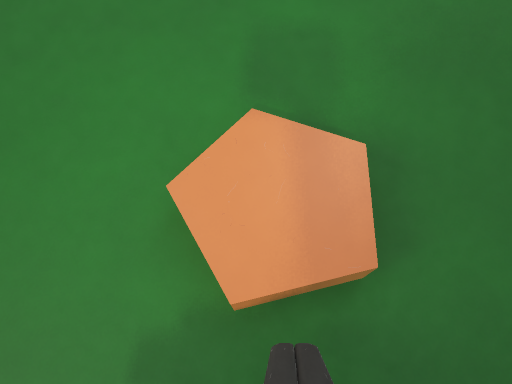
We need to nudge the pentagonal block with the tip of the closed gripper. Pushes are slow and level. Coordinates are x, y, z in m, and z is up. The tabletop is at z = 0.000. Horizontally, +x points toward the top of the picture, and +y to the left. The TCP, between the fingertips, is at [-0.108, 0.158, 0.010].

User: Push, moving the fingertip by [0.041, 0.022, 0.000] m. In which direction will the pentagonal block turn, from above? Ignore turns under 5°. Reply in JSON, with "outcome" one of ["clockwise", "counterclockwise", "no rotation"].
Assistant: {"outcome": "clockwise"}
